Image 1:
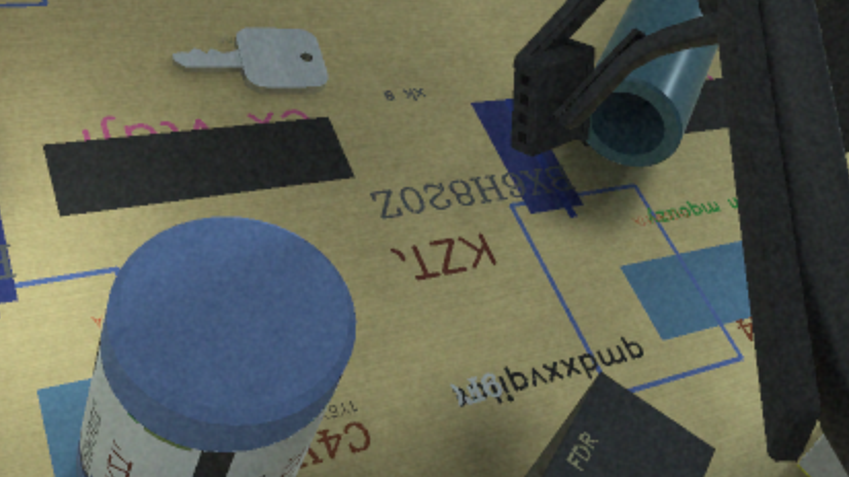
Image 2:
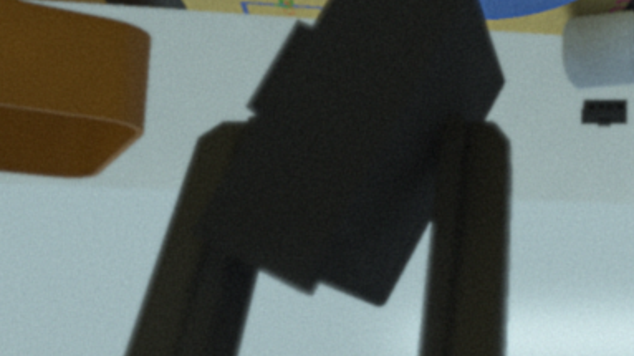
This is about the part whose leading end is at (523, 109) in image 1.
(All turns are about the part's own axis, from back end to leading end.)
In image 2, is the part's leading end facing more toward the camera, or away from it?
away
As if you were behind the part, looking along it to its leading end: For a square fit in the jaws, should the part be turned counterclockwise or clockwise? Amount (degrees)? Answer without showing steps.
counterclockwise, 27°
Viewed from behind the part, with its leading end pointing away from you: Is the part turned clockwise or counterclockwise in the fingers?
clockwise
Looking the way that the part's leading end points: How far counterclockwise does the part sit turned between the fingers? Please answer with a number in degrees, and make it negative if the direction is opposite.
-27
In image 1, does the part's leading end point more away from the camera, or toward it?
toward
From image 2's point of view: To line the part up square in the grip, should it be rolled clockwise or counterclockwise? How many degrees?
counterclockwise, 27°
